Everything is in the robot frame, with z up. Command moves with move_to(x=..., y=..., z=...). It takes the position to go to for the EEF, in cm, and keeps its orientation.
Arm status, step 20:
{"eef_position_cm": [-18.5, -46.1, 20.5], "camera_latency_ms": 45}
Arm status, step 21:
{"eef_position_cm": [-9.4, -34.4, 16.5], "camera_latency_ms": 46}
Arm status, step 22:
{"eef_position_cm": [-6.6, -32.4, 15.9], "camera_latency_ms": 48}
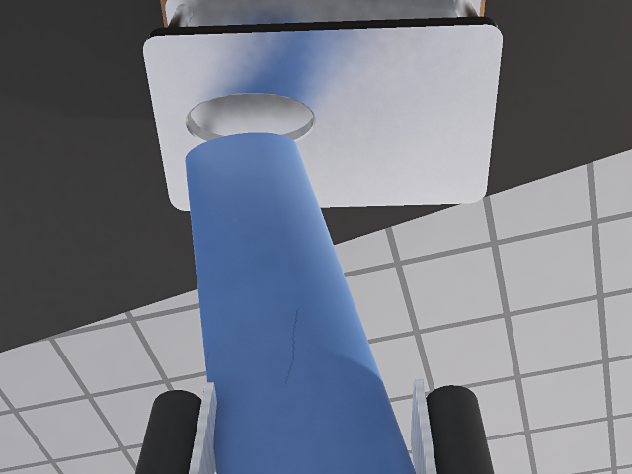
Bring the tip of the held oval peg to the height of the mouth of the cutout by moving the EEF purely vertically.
move_to(x=-6.6, y=-32.4, z=15.1)

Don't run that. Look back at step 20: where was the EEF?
[-18.5, -46.1, 20.5]
